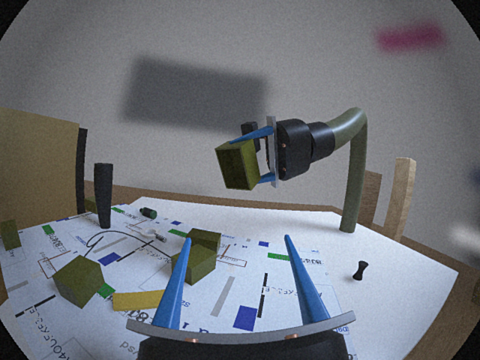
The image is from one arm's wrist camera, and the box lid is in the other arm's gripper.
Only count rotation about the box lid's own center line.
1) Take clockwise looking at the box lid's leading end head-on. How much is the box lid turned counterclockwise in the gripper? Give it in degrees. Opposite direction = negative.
6.6

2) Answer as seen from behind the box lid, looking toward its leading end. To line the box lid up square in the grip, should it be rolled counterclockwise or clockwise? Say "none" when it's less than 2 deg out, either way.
counterclockwise

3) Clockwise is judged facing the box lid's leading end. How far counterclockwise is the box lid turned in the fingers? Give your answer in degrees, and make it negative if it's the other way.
6.6

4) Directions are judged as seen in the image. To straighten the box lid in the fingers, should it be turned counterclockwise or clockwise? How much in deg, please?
clockwise, 6.6 deg
